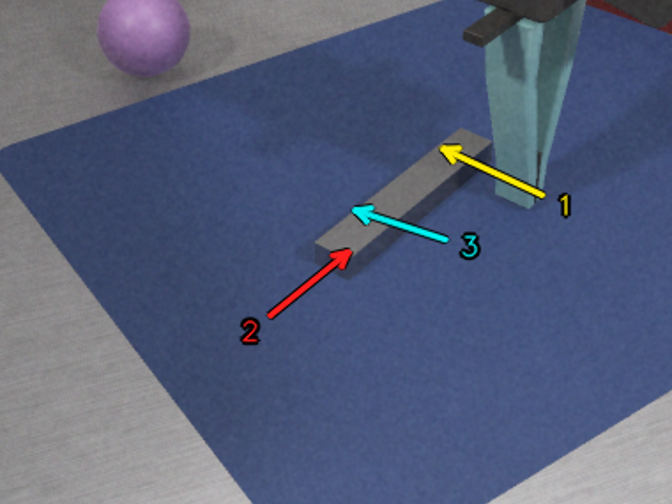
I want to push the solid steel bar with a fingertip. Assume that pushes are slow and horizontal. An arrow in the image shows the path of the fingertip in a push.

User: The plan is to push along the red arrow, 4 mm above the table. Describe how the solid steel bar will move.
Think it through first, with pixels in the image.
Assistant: The push goes from (270, 315) to (348, 252).
In the image, it goes mostly right.
The center of mass is at (408, 199).
The push's line passes through the center of mass.
Pushing right, through the center of mass, slides it with almost no turn.
Answer: It slides along with almost no turn.
